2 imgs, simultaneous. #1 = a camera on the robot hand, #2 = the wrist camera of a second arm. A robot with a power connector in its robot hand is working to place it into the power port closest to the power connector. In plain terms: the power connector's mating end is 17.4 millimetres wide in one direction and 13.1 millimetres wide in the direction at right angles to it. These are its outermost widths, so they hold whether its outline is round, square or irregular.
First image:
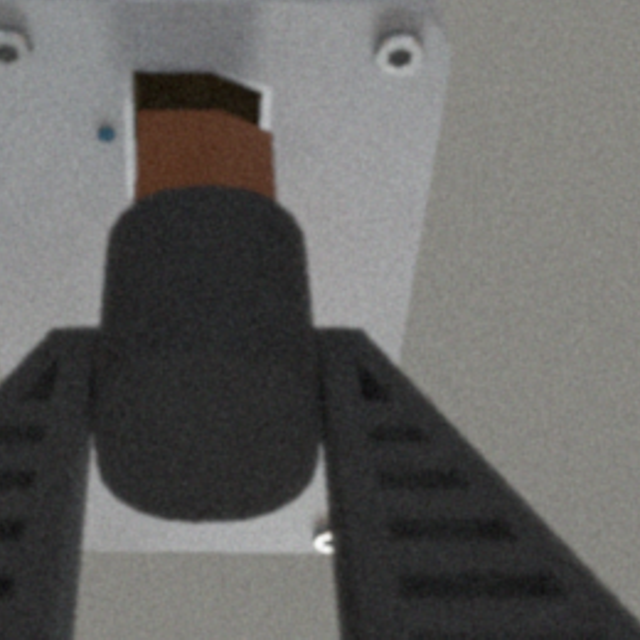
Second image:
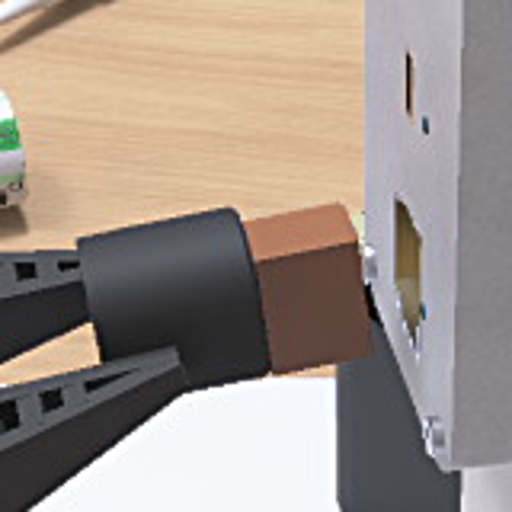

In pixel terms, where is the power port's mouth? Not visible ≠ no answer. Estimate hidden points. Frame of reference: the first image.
(197, 134)
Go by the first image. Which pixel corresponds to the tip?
(205, 178)
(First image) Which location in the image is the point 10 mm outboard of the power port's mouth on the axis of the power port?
(196, 204)
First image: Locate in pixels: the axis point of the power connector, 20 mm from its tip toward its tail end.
(206, 324)
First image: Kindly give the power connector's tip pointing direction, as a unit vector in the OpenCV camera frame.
[0.00, -0.56, 0.83]
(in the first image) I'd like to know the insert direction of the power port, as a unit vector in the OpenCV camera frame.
[0.00, -0.65, 0.76]
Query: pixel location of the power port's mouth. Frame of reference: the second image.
(407, 268)
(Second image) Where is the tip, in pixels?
(355, 269)
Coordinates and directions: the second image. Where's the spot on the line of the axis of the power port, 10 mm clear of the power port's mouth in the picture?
(328, 277)
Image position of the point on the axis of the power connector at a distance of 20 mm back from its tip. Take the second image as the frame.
(197, 302)
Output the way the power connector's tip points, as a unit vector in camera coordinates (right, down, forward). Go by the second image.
[0.97, -0.21, 0.16]
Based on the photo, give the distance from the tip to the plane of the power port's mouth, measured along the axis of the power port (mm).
6.3
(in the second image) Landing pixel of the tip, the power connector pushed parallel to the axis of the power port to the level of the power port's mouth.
(405, 263)
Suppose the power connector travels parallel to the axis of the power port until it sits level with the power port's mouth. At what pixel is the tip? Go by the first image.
(206, 134)
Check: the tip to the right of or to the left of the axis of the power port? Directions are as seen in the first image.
Right
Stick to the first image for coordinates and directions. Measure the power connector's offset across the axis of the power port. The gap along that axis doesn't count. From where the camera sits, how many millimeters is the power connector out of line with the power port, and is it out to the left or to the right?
0.9 mm, to the right
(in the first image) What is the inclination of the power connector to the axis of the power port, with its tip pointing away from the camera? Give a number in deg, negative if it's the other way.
6
